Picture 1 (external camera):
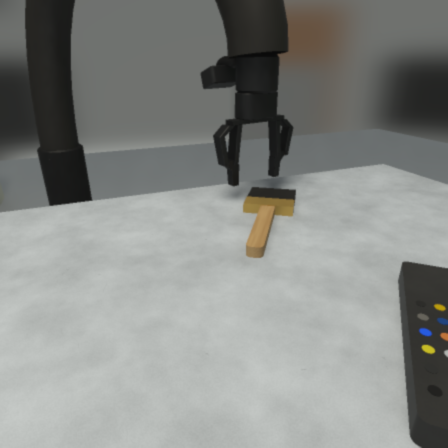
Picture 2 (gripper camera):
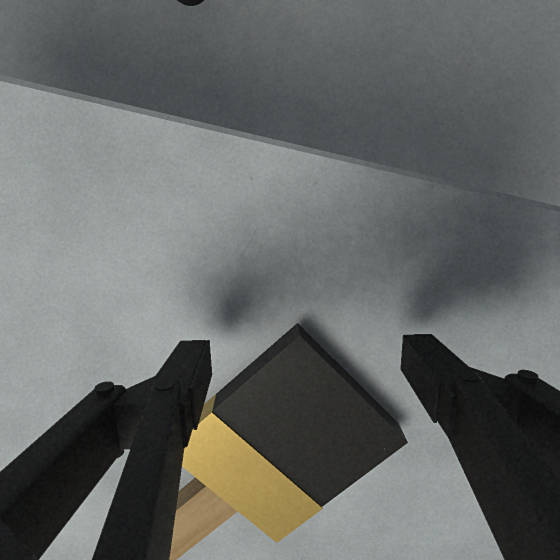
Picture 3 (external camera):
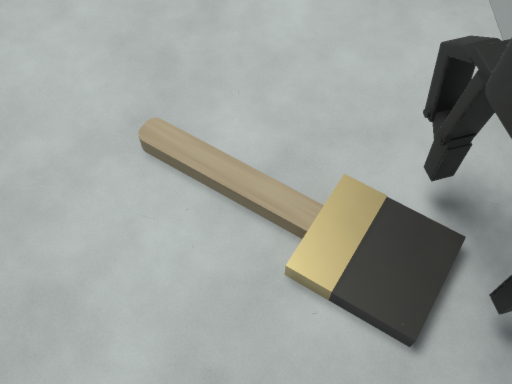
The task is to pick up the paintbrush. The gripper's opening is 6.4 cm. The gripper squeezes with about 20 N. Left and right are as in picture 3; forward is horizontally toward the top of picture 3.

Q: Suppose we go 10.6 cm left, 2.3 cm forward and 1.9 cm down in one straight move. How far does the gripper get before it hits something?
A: About 6.2 cm
